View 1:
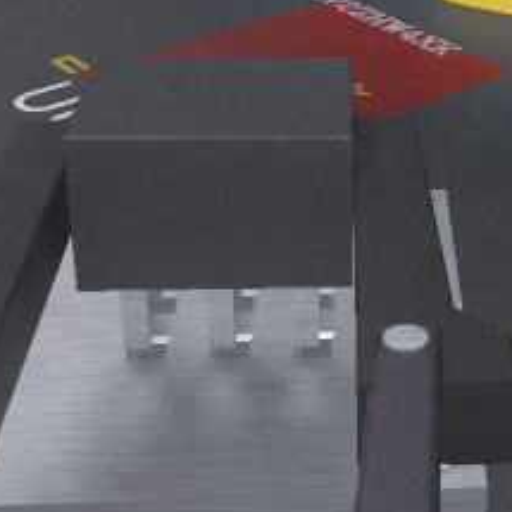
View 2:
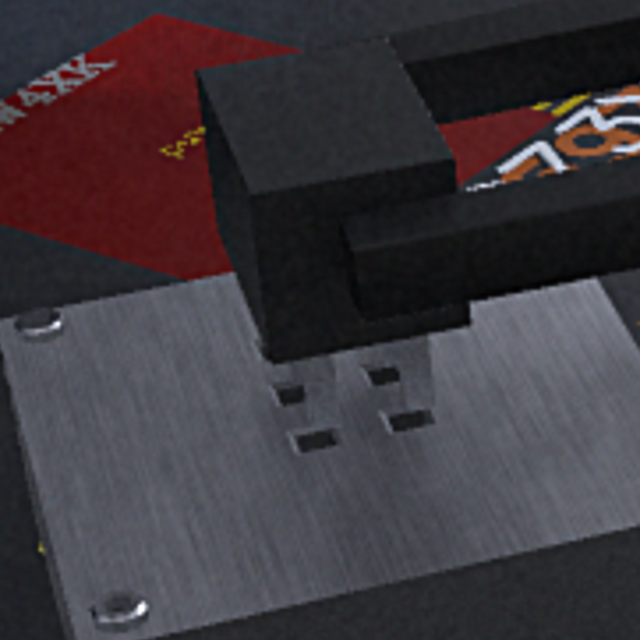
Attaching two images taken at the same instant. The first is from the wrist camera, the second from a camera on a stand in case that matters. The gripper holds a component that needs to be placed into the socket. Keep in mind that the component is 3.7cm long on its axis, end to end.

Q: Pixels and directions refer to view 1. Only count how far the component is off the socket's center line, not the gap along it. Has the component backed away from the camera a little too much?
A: No
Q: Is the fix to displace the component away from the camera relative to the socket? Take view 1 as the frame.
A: Yes
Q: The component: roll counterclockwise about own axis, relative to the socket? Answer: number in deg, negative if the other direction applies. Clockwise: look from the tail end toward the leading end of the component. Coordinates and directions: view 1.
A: 0
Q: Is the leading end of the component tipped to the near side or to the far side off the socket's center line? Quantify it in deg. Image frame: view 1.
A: Far side, 1°
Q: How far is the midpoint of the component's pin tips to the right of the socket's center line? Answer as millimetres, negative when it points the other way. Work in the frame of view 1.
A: -1
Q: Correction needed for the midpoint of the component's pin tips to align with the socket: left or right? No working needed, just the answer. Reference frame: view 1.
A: Right
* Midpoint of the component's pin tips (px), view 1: (226,315)
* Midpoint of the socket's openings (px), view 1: (235,323)
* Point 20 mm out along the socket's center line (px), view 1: (229,208)
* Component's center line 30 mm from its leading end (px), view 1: (219,138)
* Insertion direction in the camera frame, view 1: [-0.04, 0.91, 0.41]
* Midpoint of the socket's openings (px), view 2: (341,381)
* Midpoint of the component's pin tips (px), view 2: (352,367)
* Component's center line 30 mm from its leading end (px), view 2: (326,160)
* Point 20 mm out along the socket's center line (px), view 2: (322,246)
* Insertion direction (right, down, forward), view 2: [0.04, 0.86, 0.51]
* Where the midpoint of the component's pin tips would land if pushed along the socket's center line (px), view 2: (354,383)
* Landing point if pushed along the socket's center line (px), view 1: (227,328)
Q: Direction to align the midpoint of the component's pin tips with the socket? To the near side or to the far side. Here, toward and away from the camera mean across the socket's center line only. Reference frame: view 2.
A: Far side
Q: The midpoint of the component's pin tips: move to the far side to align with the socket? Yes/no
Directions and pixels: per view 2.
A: Yes
